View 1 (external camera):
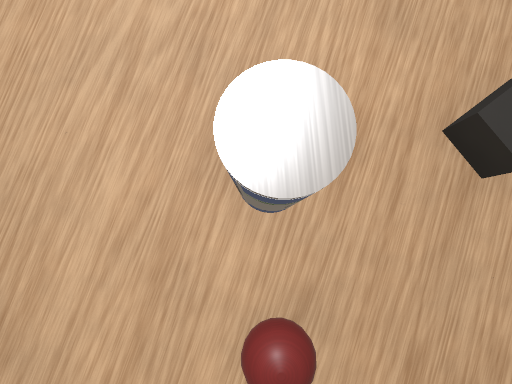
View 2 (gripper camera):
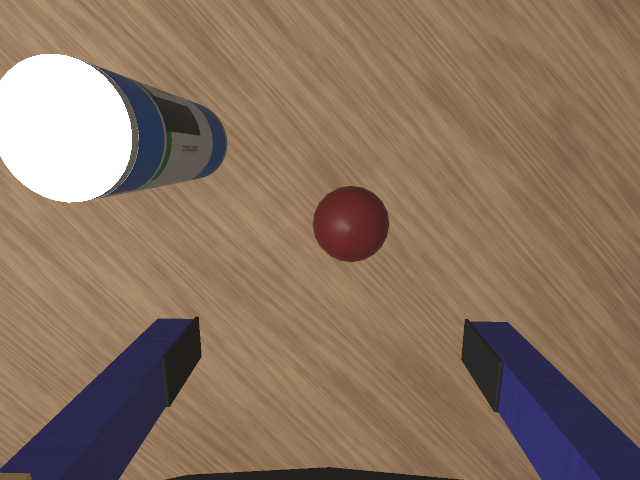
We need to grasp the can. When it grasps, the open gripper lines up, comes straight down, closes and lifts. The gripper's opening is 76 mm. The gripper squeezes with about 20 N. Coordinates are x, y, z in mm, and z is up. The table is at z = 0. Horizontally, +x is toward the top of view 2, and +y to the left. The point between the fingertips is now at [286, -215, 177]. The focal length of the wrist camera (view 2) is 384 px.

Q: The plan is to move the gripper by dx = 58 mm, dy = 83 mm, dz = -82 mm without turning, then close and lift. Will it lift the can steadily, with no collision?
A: No.
